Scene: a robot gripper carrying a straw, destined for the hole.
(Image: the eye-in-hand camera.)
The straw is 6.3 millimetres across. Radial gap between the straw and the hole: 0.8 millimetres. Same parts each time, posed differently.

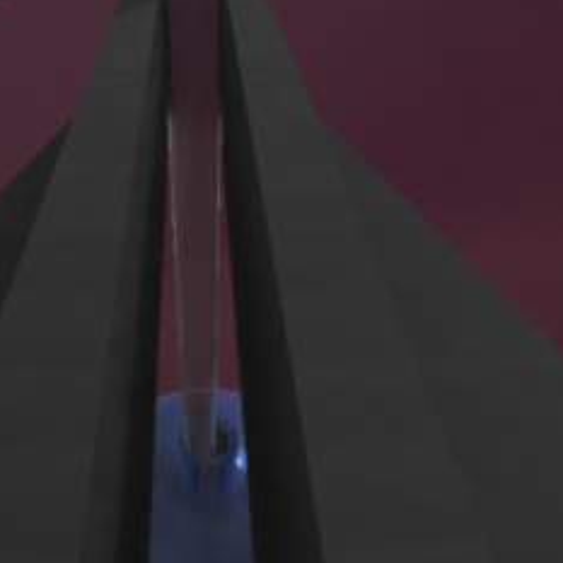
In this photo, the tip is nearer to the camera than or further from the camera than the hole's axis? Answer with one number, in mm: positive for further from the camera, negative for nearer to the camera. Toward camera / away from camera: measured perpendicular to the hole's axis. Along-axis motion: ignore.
-1.4

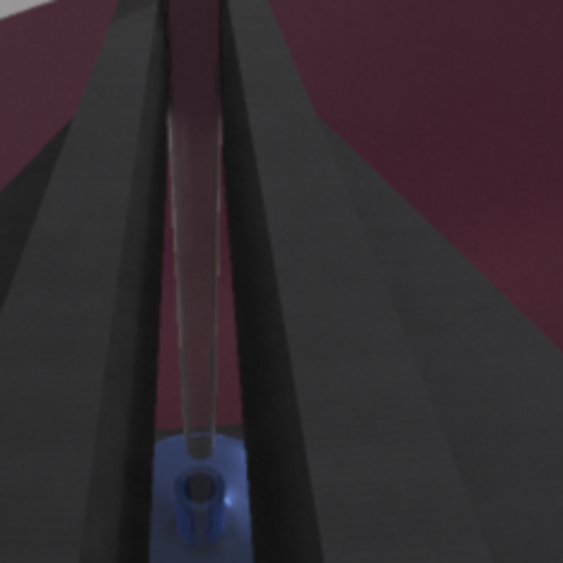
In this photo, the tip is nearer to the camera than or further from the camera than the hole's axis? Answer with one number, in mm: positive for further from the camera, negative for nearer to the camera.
0.0

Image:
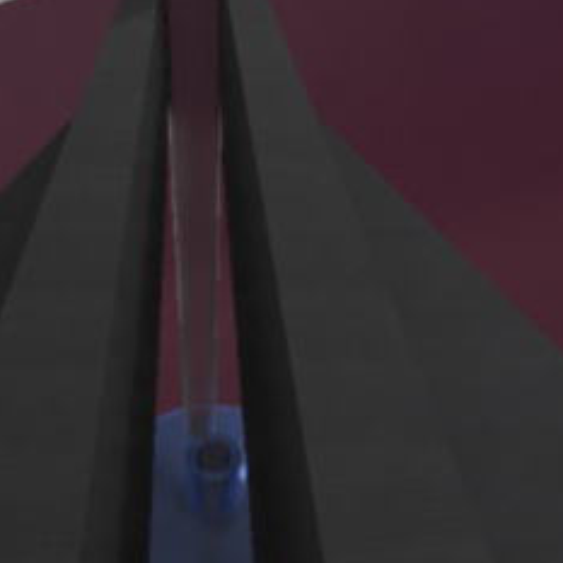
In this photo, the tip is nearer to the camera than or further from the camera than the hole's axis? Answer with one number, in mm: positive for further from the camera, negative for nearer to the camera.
+3.0

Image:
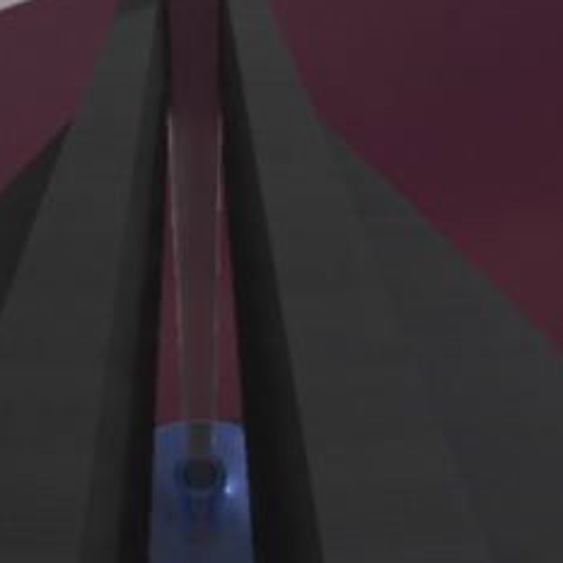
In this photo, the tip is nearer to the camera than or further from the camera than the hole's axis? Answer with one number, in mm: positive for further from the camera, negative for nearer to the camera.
0.0

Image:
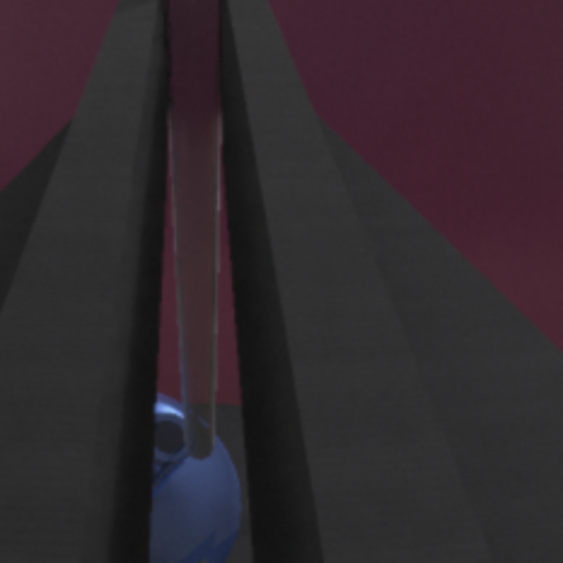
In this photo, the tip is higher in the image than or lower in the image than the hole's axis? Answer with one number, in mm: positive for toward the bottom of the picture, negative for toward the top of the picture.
+3.9

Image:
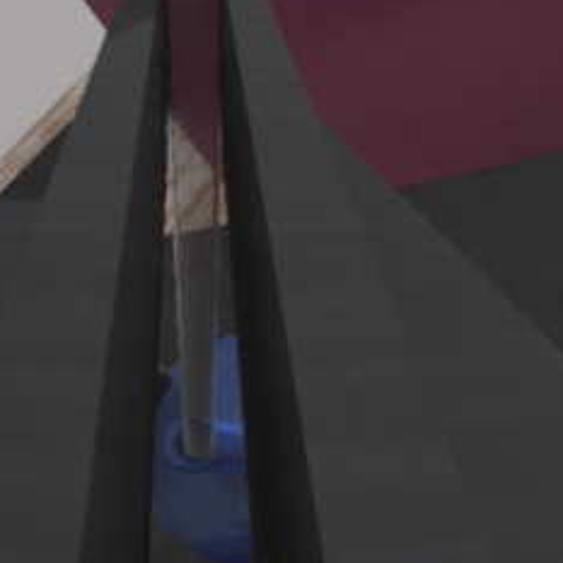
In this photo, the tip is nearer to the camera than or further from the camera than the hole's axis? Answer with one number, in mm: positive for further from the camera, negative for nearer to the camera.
-3.2

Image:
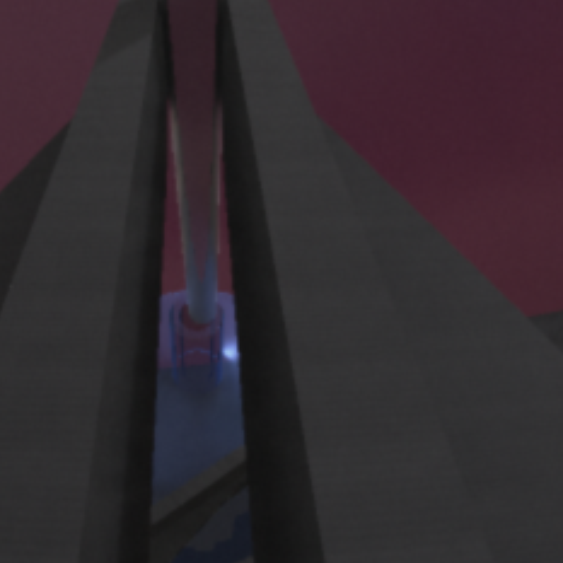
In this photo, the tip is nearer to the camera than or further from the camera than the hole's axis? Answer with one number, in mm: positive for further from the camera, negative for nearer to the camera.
+0.4

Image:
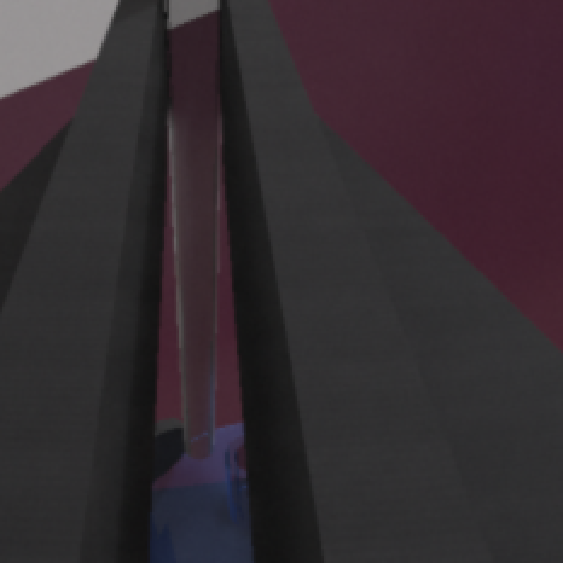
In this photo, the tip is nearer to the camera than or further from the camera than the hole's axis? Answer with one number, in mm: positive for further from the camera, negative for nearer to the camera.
-2.5
